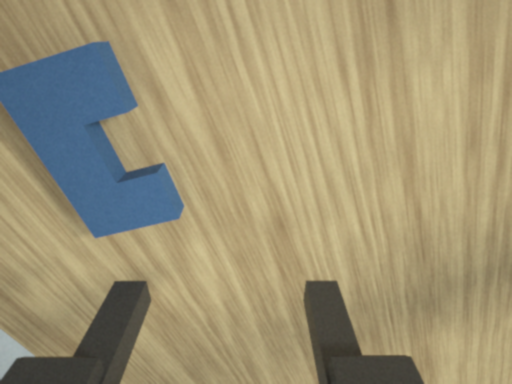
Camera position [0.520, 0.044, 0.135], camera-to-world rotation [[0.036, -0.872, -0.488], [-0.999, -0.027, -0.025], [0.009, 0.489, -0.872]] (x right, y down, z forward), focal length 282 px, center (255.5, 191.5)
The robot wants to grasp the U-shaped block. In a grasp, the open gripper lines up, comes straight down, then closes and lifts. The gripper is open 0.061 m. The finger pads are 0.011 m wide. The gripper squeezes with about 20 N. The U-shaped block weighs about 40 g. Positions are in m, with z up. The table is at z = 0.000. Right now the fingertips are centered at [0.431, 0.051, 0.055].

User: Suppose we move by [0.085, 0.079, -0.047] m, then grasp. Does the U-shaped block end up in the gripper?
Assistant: No.
